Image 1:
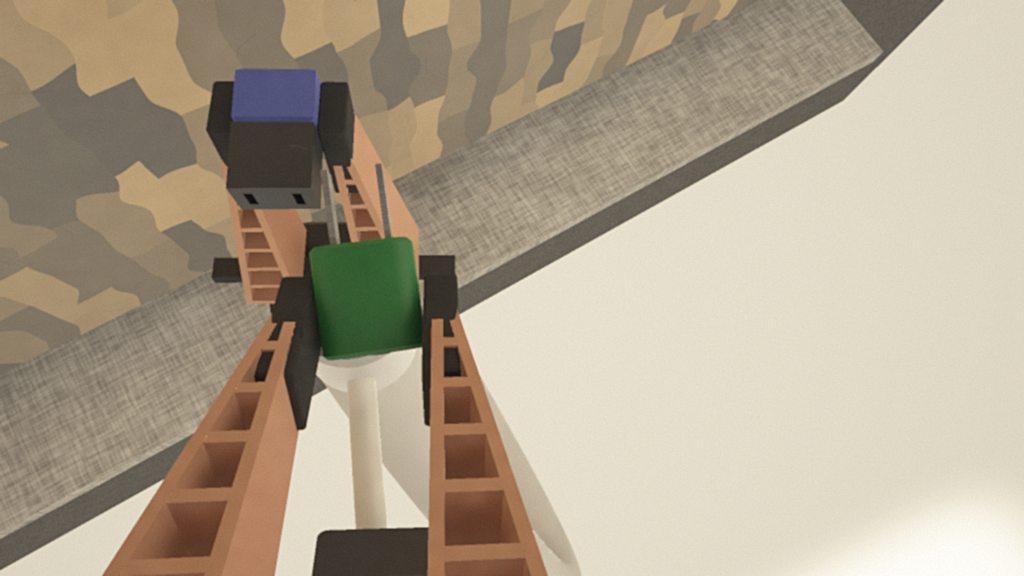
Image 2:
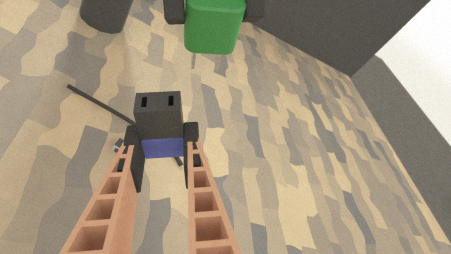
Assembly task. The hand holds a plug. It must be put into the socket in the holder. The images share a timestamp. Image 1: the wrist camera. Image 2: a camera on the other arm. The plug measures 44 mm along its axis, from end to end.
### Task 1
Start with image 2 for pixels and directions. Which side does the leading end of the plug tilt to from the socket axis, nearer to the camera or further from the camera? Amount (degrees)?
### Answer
15 deg further
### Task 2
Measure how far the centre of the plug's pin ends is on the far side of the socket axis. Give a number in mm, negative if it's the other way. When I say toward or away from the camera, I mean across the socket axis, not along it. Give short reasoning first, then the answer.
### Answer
Image 2: leading end at (204, 65), socket at (157, 101)
Image 1: leading end at (352, 168), socket at (275, 199)
Let g be the gap along the axis, d the offset away from image 2's camera, and s the offset to the right in image 2
s ≈ 25.1 mm
In image 2 it looks 14.7 mm out along the axis: 0.75 g + 0.65 d - 0.07 s = 14.7
In image 1 it looks -9.0 mm out along the axis: 0.92 g - 0.38 d - 0.12 s = -9.0
Solving: g = 2.7 mm, d = 22.2 mm
=> +22.2
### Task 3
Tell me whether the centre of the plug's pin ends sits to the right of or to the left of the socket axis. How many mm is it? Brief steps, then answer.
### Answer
Leading end at (204, 65), socket at (157, 101)
Gap along the axis ≈ 2.7 mm
Pushed straight in, it lands at (204, 69)
Its miss has a component of 49.7 px to the right
Scale that way ≈ 1.98 px/mm
Offset = 49.7 / 1.98 = 25.1 mm
=> 25.1 mm right
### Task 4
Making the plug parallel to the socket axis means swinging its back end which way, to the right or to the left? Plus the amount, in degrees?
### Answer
6 deg left
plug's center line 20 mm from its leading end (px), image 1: (363, 251)
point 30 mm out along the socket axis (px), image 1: (269, 306)
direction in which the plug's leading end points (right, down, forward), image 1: [-0.13, -0.99, 0.01]
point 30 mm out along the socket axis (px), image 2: (147, 45)
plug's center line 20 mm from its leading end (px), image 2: (209, 37)
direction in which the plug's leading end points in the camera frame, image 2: [-0.16, 0.46, 0.87]
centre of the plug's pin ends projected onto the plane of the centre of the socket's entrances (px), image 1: (352, 158)
